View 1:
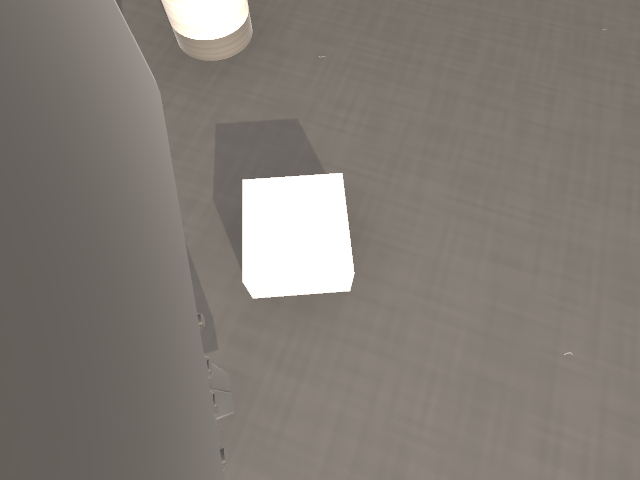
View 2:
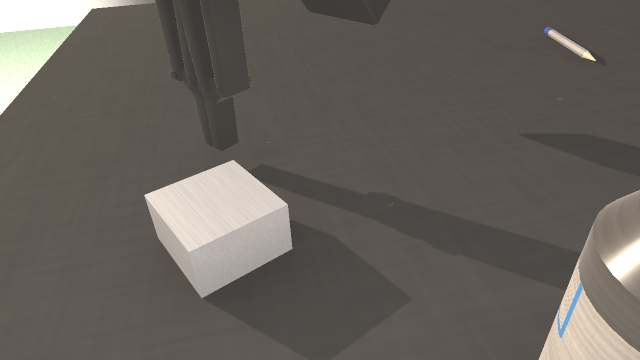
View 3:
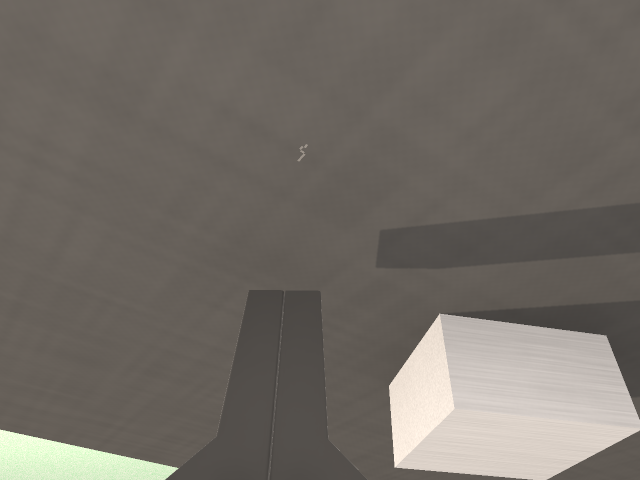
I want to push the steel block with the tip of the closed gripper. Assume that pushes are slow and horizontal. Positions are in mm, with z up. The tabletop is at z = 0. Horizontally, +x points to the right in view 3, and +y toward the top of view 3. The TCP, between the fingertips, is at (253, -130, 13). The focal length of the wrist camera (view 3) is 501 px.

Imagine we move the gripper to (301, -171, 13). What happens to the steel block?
It slides along with almost no turn.

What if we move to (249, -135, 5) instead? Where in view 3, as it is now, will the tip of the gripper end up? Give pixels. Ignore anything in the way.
(271, 291)

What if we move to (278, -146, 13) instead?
(393, 345)

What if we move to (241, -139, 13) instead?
(238, 328)
